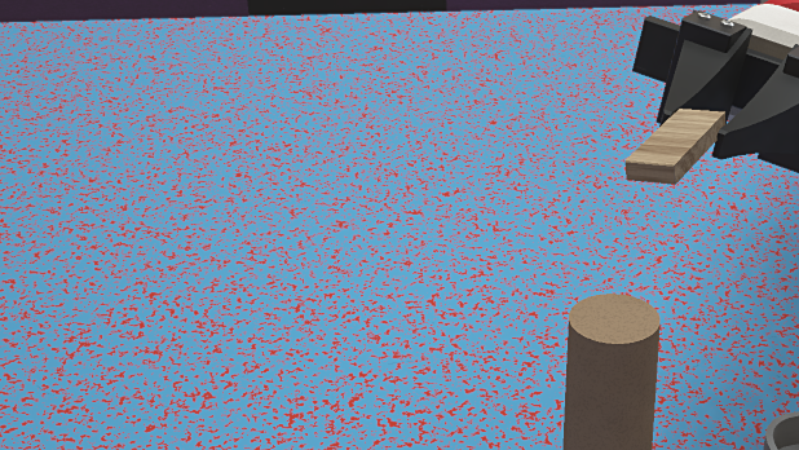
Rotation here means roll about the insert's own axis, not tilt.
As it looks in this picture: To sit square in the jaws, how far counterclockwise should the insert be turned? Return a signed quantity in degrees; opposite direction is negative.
-15

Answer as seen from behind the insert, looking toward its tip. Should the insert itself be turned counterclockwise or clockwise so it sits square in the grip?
counterclockwise
